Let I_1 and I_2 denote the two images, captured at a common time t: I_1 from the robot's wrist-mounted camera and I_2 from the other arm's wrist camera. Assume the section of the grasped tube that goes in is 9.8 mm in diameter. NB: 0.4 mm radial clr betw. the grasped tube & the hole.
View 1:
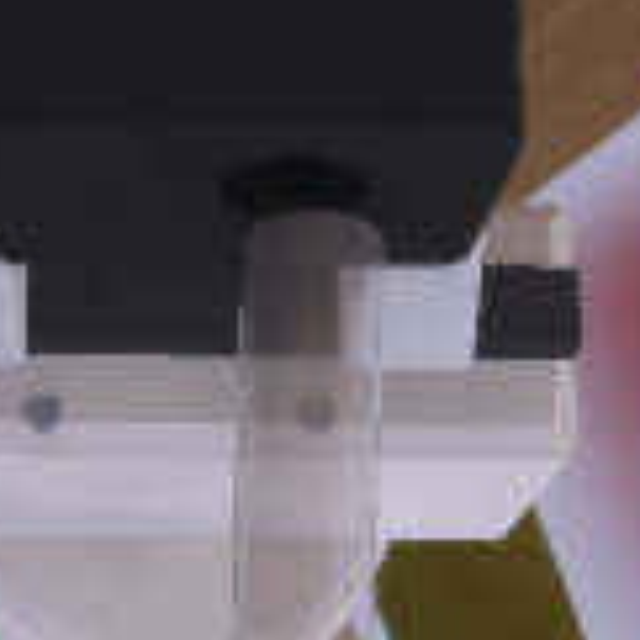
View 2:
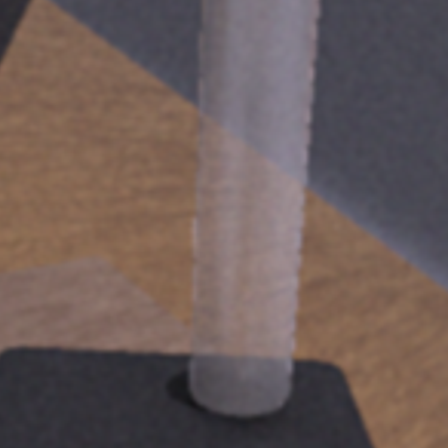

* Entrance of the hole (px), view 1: (293, 188)
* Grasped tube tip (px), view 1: (314, 235)
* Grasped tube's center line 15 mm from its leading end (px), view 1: (307, 442)
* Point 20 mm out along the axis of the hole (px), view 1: (294, 474)
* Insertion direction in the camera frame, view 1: [0.00, -0.99, 0.13]
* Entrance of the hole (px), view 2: (216, 389)
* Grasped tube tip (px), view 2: (239, 395)
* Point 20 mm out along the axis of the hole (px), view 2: (232, 203)
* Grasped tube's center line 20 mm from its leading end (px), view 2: (249, 200)
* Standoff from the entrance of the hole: 2 mm
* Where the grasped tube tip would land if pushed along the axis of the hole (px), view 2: (237, 409)
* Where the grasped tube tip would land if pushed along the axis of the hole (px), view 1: (314, 214)

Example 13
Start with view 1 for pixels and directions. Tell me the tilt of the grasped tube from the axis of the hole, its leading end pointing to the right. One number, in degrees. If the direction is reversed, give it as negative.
2

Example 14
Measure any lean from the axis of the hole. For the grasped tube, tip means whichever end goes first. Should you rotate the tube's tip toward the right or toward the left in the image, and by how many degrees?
Toward the left, 2°

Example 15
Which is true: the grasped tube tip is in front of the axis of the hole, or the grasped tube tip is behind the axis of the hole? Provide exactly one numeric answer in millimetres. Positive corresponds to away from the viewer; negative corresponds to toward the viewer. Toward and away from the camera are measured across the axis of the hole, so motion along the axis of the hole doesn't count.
5

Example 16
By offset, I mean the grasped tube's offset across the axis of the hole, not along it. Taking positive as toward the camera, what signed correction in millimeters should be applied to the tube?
+5 mm

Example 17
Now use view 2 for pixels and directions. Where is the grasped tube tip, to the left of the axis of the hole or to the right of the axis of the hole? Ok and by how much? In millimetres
2 mm right
